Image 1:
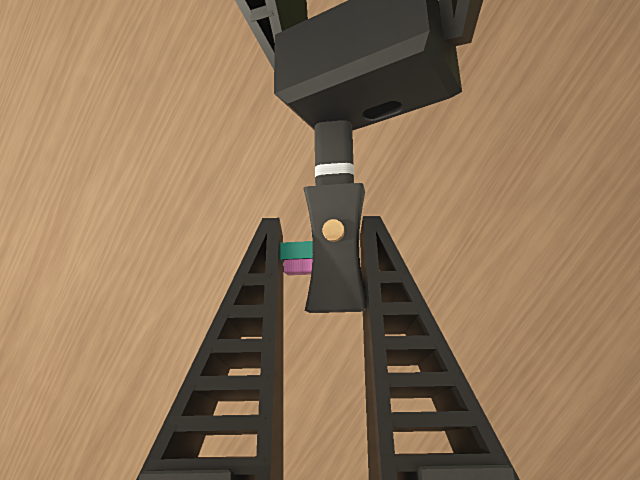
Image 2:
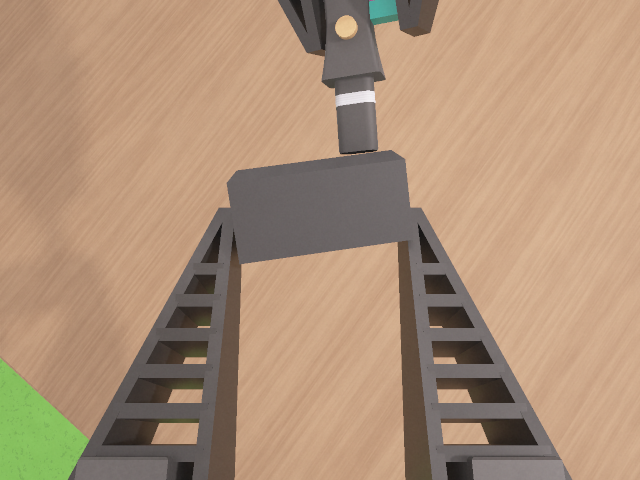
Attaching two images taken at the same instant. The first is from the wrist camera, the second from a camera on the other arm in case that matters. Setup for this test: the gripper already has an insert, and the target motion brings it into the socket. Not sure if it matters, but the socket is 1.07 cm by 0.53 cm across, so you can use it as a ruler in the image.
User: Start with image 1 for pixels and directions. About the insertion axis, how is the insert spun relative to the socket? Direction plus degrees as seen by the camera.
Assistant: CW 21°

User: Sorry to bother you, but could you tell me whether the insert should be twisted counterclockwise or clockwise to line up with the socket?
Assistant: Counterclockwise

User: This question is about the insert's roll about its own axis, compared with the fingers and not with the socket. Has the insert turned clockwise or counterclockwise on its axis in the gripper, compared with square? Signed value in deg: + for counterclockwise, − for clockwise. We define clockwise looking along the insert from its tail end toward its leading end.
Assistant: +9

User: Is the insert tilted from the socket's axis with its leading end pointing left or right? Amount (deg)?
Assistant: right, 1°

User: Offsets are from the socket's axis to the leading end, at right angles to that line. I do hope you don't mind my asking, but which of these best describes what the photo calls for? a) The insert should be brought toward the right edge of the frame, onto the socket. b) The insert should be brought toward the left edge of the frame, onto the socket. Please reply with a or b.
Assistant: a

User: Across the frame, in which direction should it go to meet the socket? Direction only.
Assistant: right

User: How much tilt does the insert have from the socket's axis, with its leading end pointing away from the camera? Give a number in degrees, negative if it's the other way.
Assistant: -8

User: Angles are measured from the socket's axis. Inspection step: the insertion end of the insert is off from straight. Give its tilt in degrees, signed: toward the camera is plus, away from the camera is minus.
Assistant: 8°

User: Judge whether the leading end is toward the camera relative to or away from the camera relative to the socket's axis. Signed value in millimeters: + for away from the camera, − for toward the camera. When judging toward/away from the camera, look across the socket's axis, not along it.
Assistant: +4.1

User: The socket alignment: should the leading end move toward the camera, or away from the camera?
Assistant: toward
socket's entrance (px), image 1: (382, 111)
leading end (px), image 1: (333, 125)
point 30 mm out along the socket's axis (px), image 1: (389, 215)
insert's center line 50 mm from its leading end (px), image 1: (337, 308)
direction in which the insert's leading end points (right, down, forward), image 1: [-0.02, -0.97, 0.23]
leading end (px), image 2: (358, 152)
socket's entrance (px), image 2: (306, 161)
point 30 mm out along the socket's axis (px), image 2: (290, 43)
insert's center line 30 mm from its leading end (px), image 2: (350, 36)
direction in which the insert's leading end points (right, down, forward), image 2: [0.07, 1.00, 0.04]
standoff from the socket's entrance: 0.5 mm
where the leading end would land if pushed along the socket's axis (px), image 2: (358, 154)
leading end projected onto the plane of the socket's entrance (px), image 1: (333, 123)
